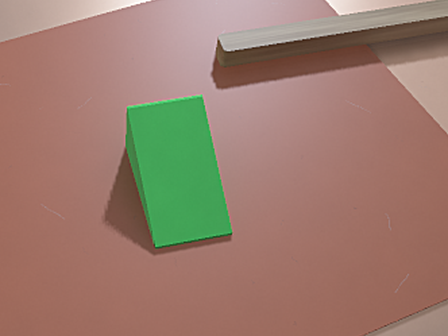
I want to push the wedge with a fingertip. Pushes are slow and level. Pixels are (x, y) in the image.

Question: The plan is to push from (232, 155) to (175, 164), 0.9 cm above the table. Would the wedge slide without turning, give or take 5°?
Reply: Yes

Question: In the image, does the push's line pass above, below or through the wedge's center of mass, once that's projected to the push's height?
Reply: Through it

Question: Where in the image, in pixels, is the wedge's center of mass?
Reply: (173, 161)

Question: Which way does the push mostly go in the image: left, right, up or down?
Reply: left
